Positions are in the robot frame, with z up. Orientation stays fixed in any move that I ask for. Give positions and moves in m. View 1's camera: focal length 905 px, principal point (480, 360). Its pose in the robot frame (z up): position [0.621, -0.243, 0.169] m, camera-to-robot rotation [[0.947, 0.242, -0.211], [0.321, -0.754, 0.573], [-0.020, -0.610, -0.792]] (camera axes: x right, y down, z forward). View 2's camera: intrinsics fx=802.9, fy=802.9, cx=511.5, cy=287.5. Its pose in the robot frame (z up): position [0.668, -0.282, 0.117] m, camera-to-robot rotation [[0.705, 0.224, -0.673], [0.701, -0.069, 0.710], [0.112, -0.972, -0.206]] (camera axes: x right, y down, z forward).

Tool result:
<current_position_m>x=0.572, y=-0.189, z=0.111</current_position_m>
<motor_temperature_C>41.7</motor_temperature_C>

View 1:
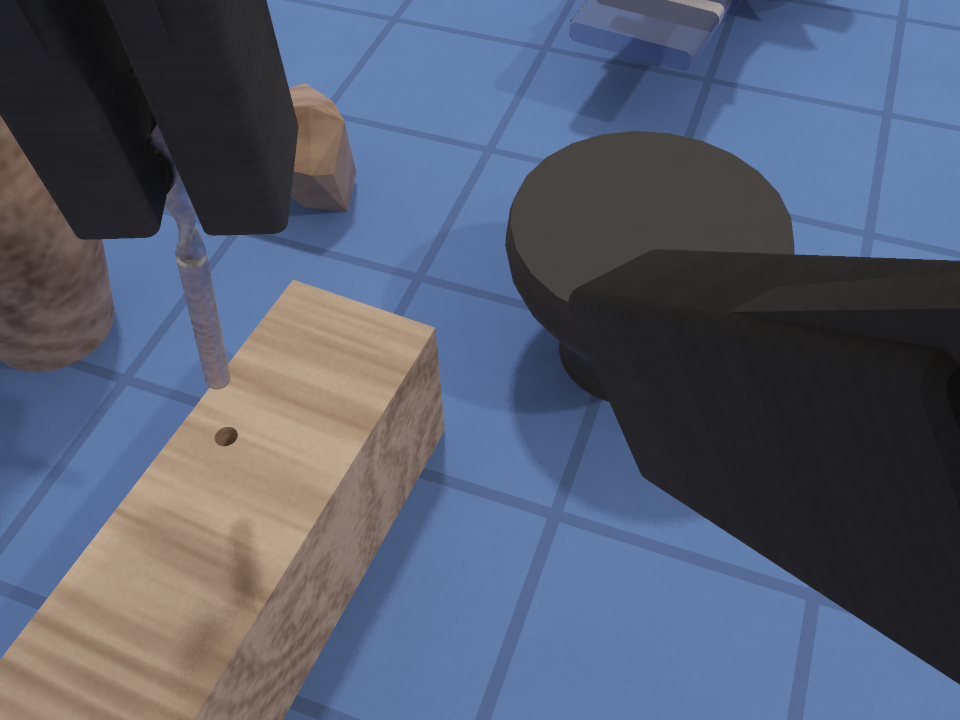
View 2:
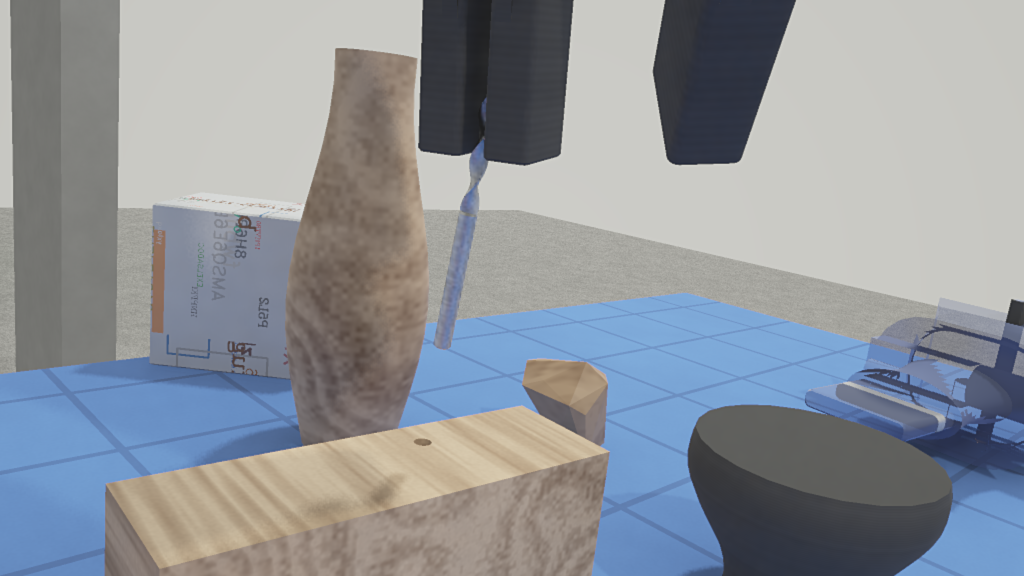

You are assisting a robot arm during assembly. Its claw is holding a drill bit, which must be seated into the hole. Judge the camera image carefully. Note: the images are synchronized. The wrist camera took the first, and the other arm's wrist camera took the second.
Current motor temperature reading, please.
41.7 C

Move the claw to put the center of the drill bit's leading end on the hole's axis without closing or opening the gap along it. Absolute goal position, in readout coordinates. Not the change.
x=0.565, y=-0.186, z=0.111
